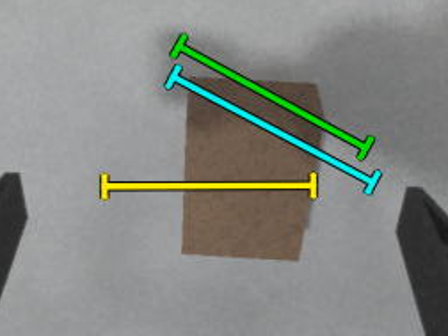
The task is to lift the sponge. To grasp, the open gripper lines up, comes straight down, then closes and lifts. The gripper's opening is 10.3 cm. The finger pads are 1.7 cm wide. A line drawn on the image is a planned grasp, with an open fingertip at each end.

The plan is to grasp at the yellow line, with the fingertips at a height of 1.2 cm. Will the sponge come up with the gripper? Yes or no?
Yes
